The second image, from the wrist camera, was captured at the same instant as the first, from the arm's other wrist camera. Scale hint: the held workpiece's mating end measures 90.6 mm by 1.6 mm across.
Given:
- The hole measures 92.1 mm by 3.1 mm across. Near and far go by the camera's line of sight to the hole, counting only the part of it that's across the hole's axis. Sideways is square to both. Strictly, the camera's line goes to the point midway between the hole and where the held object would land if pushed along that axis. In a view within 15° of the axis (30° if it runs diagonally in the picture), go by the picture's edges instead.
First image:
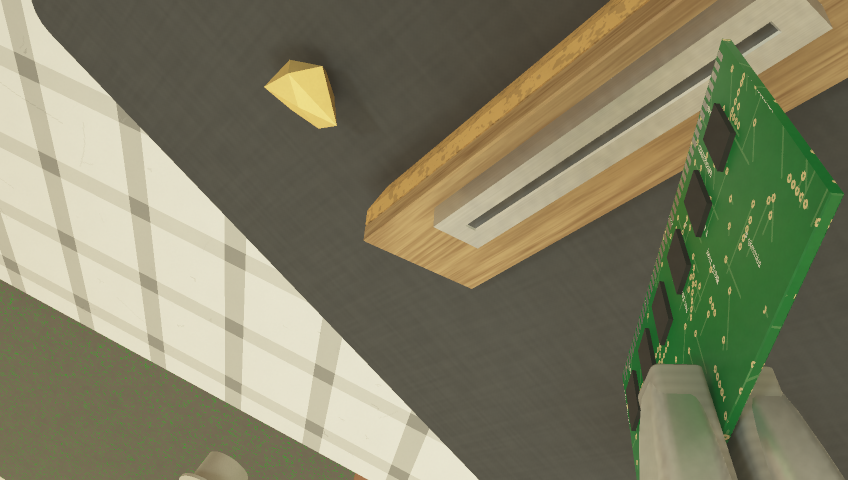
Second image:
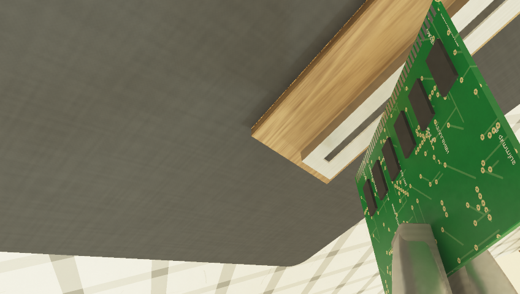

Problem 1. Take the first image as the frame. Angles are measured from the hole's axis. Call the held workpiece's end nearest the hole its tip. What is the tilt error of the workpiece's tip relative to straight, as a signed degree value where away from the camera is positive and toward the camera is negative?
+21°
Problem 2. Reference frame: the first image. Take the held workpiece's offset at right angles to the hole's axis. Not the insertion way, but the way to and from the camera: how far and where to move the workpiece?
7.3 mm closer to the camera
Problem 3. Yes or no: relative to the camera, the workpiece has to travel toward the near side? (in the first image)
Yes
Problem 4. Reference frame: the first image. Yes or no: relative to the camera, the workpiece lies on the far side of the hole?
Yes
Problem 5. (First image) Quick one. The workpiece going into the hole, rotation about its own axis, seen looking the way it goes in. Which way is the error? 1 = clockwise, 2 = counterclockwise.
2
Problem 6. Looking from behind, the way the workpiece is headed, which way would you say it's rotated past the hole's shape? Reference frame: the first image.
Counterclockwise.
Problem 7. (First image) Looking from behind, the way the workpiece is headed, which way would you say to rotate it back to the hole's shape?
Clockwise.
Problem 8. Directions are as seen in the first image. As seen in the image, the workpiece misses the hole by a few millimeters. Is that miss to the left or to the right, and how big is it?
To the right, 13.3 mm
